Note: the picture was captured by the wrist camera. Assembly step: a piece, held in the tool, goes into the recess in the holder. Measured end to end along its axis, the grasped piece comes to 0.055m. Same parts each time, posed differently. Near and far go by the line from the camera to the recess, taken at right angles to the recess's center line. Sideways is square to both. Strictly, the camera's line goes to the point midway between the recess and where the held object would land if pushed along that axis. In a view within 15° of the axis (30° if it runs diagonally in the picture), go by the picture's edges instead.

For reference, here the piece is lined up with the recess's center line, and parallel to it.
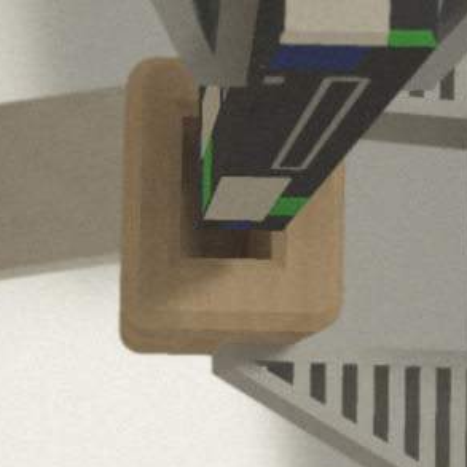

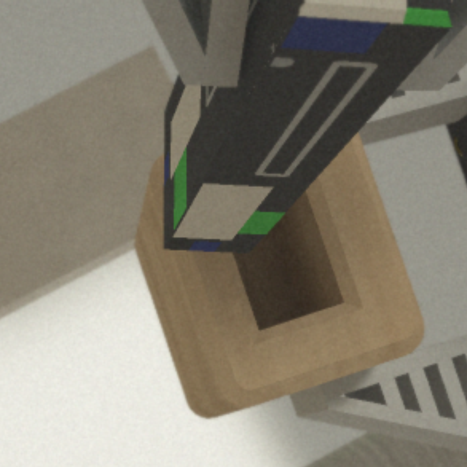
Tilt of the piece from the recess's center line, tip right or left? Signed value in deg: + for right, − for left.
-4.3

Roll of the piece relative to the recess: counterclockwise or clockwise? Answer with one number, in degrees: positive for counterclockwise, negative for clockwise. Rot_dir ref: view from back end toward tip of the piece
-19.6

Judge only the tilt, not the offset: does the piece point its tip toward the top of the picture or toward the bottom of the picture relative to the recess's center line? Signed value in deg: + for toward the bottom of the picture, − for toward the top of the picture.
3.5
